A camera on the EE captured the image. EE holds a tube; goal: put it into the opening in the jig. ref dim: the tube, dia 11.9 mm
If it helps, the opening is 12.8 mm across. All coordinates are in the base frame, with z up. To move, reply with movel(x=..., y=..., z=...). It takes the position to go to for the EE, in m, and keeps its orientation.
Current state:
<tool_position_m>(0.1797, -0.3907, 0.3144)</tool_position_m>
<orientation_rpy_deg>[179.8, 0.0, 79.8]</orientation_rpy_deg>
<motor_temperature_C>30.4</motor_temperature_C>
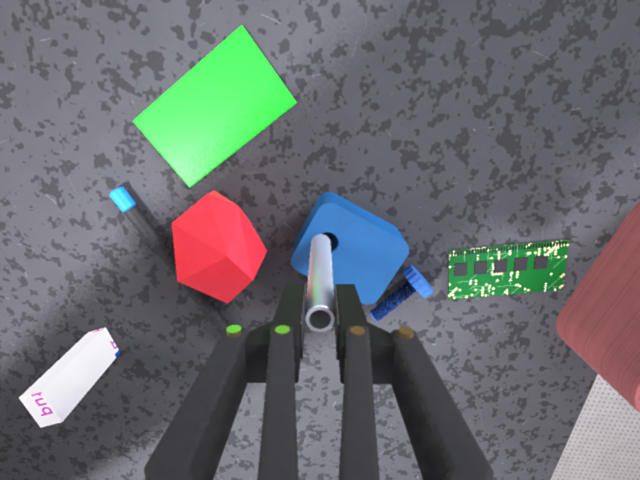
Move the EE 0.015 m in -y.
movel(x=0.1797, y=-0.4057, z=0.3144)

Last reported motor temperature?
30.4 C
